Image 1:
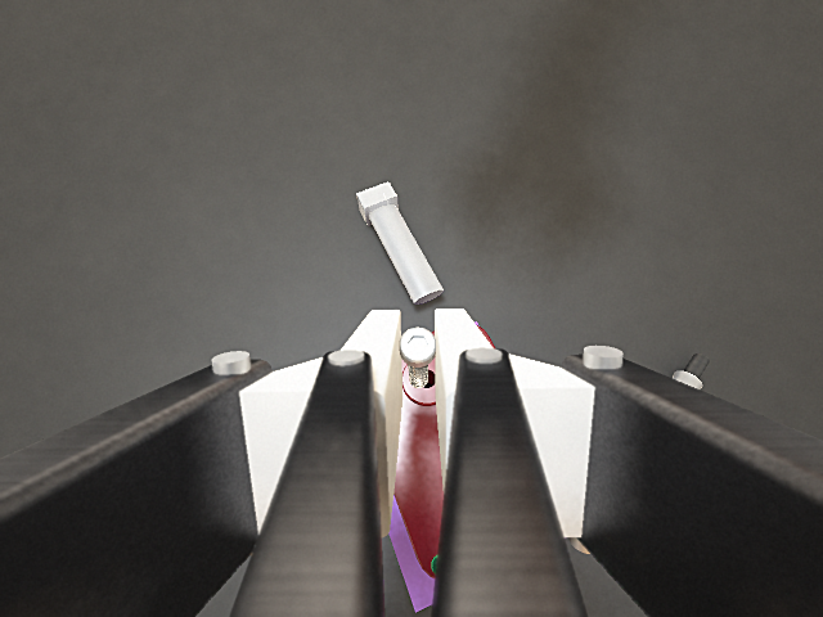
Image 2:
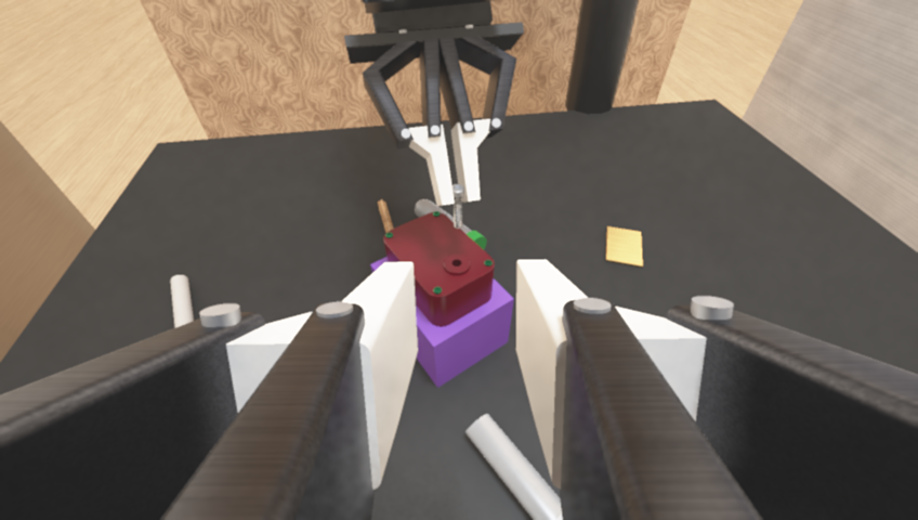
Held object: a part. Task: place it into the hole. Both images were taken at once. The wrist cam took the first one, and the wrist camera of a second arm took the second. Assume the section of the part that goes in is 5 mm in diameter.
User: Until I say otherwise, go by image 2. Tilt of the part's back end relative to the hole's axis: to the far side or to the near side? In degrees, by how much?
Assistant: 0 deg
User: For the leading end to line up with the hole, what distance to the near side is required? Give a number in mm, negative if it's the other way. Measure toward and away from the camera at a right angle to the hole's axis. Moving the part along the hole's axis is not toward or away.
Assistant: 7.3
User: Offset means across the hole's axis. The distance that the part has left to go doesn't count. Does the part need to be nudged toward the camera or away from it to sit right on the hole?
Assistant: Toward it
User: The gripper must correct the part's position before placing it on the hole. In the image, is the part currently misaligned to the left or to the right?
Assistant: To the right
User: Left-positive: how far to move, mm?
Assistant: 1.1 mm
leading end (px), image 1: (418, 379)
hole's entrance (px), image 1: (426, 378)
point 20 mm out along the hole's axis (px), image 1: (427, 359)
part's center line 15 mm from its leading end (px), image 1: (418, 362)
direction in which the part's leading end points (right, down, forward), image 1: [0.02, 0.42, 0.91]
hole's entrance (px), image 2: (456, 262)
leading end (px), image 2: (457, 225)
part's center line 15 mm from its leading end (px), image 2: (457, 205)
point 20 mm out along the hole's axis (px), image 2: (456, 239)
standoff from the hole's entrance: 24.3 mm
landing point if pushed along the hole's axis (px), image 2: (458, 254)
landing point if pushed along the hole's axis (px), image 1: (418, 399)
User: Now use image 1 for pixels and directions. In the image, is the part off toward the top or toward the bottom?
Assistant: Bottom
